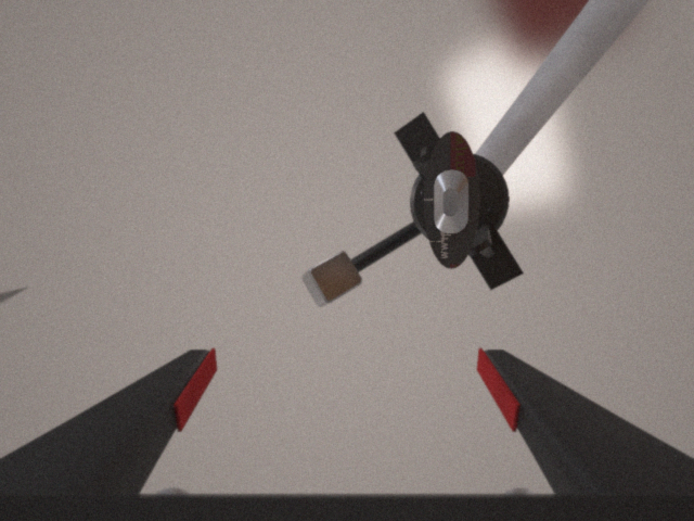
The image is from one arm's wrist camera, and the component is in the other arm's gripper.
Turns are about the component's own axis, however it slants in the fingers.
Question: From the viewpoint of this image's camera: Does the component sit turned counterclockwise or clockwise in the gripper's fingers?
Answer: Clockwise

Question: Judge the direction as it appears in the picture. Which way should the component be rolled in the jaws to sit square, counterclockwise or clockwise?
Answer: Counterclockwise
